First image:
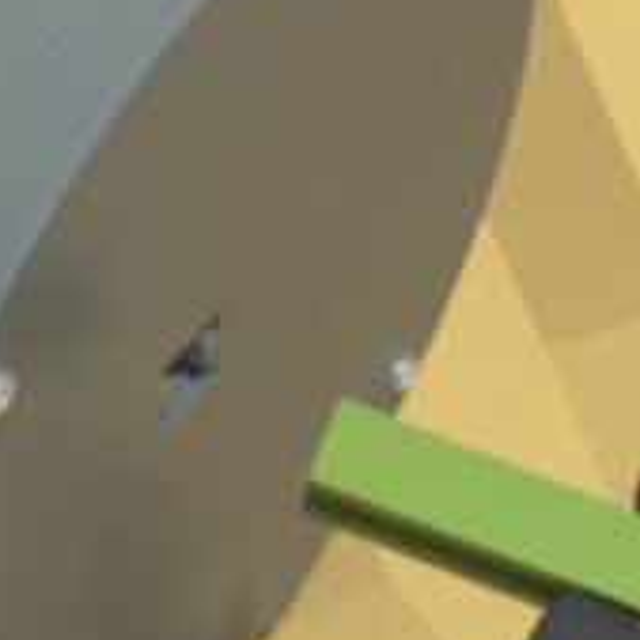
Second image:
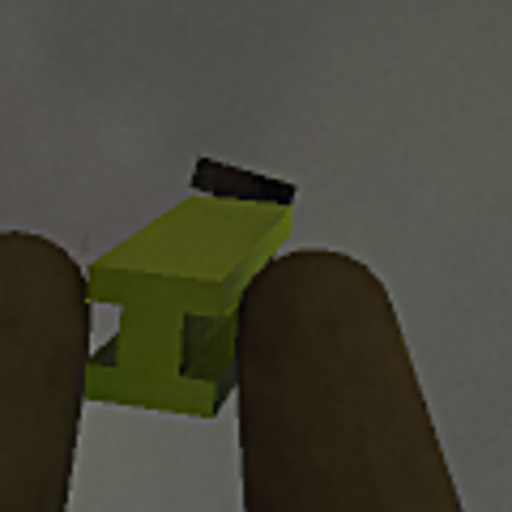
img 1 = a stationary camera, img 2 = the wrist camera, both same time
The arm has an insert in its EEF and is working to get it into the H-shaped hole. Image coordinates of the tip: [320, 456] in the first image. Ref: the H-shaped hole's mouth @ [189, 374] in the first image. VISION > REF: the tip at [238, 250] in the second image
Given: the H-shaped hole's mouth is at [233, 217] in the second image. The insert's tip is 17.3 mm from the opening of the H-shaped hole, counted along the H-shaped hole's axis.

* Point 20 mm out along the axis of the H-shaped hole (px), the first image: [339, 457]
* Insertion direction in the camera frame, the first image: [-0.83, -0.46, 0.33]
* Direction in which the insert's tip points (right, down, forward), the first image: [-0.93, -0.36, 0.10]
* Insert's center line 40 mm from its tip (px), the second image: [150, 340]
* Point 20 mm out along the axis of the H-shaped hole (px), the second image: [238, 283]
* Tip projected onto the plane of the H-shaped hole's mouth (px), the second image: [233, 196]
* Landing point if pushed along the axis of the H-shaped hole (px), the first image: [191, 384]
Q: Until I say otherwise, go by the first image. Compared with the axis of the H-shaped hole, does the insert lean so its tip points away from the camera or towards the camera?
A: Towards
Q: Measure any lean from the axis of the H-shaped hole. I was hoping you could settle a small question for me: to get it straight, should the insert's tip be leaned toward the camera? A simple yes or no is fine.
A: No
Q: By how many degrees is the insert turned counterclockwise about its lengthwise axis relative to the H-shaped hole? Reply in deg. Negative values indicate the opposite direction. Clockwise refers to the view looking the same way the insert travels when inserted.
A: 14
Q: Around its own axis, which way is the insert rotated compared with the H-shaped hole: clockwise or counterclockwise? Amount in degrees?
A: Counterclockwise, 14°
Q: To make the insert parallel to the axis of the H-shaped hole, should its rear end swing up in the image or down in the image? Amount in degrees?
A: Down, 7°
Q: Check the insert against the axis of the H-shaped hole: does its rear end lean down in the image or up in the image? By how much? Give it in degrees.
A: Up, 7°
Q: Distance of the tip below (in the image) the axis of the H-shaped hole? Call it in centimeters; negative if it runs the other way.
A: 0.09
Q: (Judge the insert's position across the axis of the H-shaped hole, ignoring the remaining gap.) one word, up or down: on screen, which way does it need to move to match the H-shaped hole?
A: up
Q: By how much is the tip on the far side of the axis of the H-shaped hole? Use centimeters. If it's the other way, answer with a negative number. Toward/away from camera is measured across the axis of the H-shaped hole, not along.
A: 0.23
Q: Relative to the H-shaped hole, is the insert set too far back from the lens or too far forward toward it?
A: Too far back from the lens, 2.3 mm.
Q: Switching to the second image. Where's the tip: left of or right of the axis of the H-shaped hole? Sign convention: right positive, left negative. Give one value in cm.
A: 0.03
